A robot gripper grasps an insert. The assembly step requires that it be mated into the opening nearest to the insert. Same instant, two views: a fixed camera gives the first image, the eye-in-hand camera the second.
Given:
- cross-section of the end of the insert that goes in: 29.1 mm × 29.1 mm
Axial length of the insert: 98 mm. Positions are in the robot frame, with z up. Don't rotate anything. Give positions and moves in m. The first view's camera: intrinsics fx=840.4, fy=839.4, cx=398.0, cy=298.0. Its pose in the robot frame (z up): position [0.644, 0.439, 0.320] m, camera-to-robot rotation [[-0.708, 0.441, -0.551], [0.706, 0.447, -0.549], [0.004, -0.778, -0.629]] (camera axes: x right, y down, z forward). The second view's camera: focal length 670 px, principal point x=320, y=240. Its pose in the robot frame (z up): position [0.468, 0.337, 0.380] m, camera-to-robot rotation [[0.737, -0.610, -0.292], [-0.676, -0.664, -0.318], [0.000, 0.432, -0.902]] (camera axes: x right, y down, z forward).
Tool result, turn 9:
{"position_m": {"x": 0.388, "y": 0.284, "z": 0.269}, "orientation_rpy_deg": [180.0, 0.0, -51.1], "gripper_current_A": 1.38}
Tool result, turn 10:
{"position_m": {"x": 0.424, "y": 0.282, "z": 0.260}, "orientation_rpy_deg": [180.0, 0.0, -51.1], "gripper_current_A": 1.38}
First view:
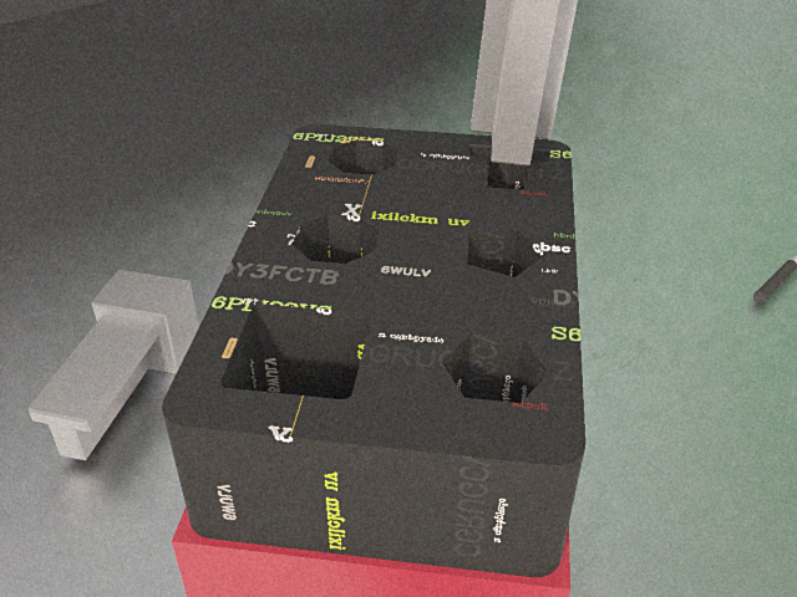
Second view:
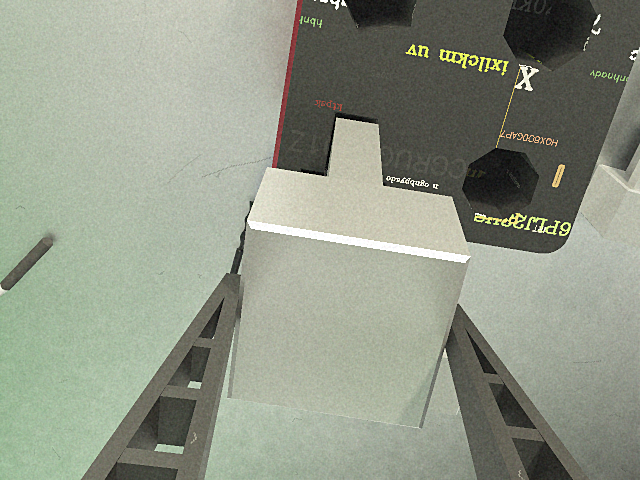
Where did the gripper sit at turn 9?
{"x": 0.388, "y": 0.284, "z": 0.269}
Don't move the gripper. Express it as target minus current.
{"x": 0.000, "y": 0.000, "z": 0.000}
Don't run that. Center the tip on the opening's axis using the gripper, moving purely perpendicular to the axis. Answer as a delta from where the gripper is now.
{"x": -0.001, "y": -0.001, "z": 0.000}
